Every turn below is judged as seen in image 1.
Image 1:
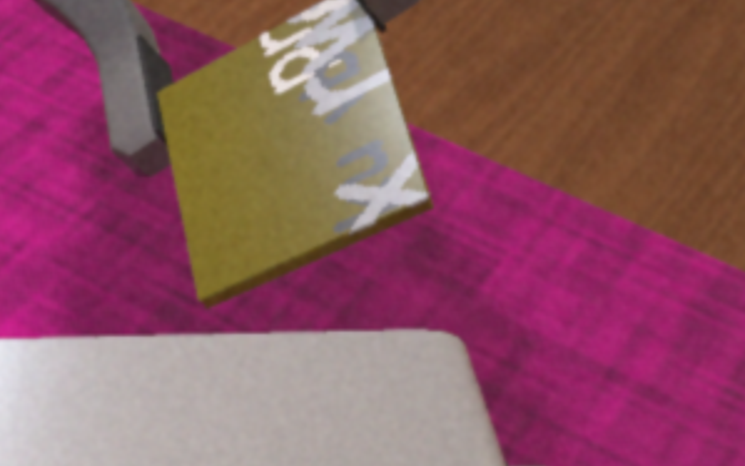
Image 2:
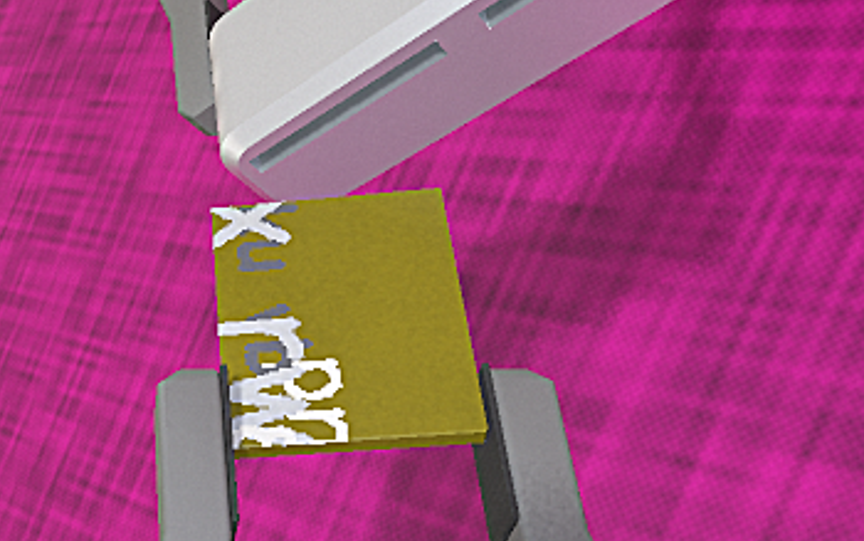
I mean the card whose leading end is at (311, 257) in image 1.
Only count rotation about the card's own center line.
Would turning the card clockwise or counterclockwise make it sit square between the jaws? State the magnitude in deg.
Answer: counterclockwise, 8°
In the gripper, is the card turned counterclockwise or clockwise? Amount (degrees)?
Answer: clockwise, 8°
